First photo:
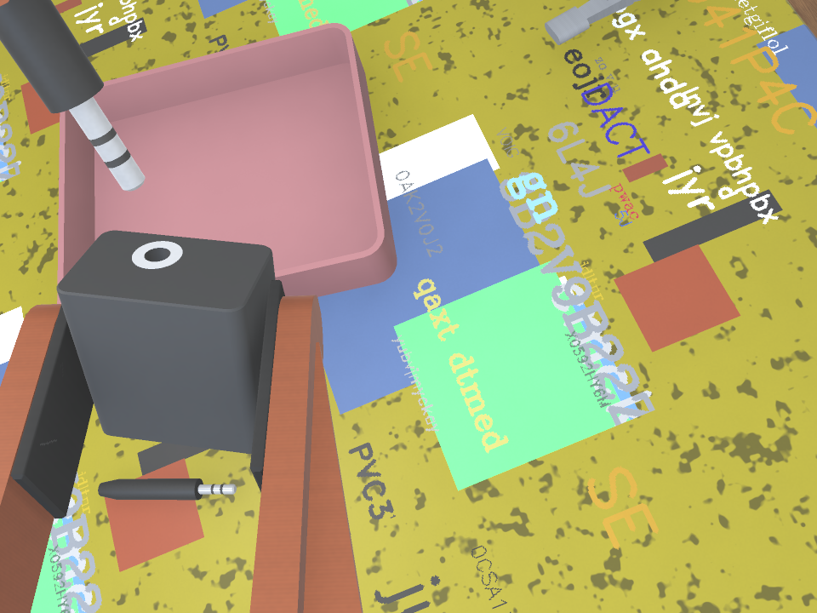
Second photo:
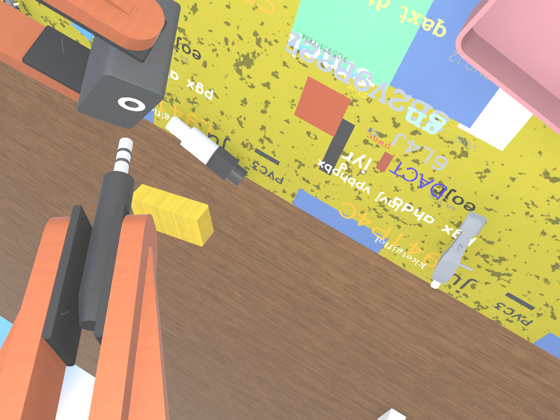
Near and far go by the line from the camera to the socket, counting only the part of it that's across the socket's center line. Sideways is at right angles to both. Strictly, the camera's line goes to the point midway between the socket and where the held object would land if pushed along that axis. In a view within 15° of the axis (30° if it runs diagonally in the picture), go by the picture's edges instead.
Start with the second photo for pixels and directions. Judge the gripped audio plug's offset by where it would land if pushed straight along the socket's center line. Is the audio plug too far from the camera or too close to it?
Too close to the camera, by 1.0 mm.

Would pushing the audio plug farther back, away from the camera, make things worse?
No

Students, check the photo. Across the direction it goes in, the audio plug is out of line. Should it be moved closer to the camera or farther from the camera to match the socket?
Farther

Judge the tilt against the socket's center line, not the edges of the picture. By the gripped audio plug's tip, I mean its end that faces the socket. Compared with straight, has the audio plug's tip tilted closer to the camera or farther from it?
Farther from the camera.

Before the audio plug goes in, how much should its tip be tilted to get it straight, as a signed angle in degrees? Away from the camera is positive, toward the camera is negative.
-20.5°
